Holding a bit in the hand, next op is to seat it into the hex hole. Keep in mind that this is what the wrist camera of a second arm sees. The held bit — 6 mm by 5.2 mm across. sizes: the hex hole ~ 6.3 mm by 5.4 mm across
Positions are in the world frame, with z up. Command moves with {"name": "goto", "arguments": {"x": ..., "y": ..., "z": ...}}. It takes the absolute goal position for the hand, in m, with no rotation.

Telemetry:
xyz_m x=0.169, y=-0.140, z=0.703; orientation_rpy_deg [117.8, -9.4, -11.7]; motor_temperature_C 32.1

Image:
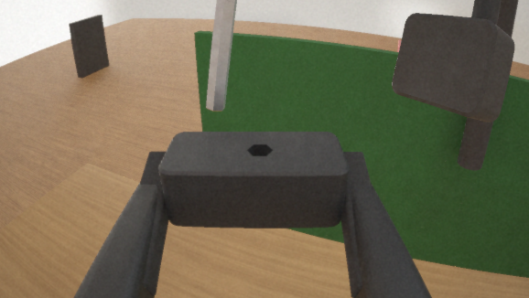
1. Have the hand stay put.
{"name": "goto", "arguments": {"x": 0.169, "y": -0.140, "z": 0.703}}
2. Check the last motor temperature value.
32.1 C
